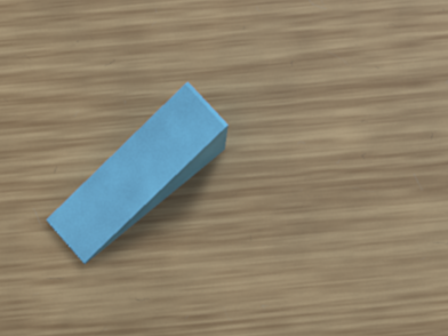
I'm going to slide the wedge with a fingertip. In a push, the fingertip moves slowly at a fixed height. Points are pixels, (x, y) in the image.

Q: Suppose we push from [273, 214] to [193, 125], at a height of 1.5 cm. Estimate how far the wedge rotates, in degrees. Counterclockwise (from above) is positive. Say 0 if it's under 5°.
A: 25
